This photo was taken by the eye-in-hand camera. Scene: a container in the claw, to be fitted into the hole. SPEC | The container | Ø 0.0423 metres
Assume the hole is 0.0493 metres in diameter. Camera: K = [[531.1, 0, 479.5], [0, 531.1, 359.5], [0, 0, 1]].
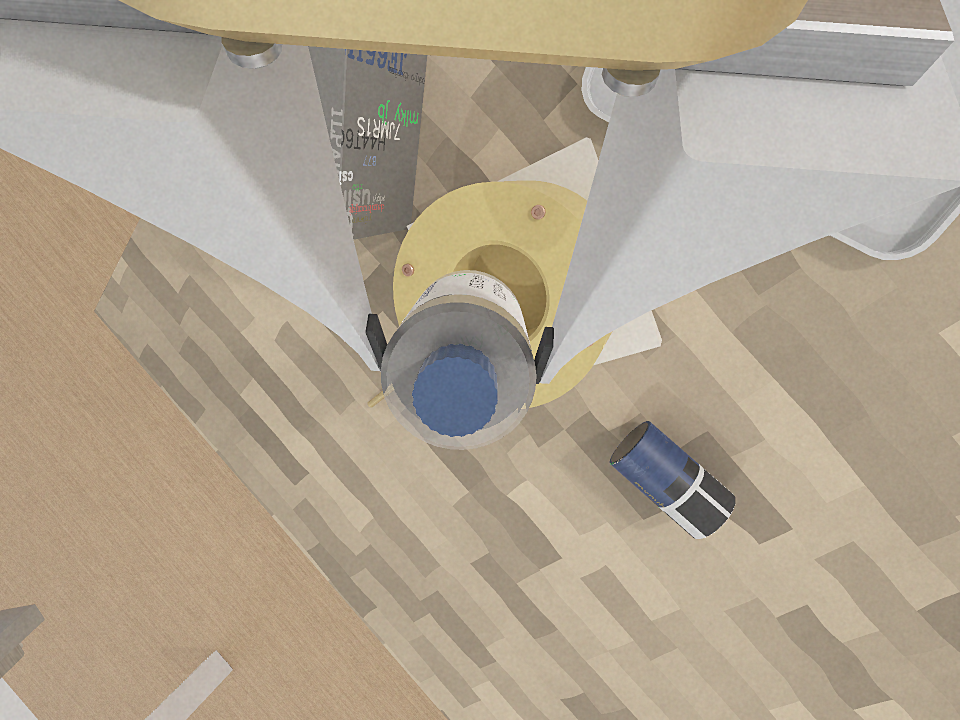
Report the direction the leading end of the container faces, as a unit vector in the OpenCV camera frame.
[0.02, -0.29, 0.96]
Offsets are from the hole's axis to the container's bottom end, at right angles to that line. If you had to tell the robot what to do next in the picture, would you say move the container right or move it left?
I'd say move it left.
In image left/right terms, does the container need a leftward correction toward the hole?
Yes
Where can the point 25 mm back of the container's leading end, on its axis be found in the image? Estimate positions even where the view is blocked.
(465, 340)
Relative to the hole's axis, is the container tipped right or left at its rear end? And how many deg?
Right, 20°
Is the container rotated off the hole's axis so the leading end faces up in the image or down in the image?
Down
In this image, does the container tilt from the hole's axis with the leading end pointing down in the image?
Yes
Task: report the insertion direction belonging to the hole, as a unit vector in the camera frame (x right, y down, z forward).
[0.36, -0.31, 0.88]
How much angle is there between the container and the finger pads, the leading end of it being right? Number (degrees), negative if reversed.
0
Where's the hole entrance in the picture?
(494, 297)
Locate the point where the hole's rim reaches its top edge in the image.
(495, 244)
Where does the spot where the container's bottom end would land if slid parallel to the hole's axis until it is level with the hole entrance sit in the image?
(507, 298)
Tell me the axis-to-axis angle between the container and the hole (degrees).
20°
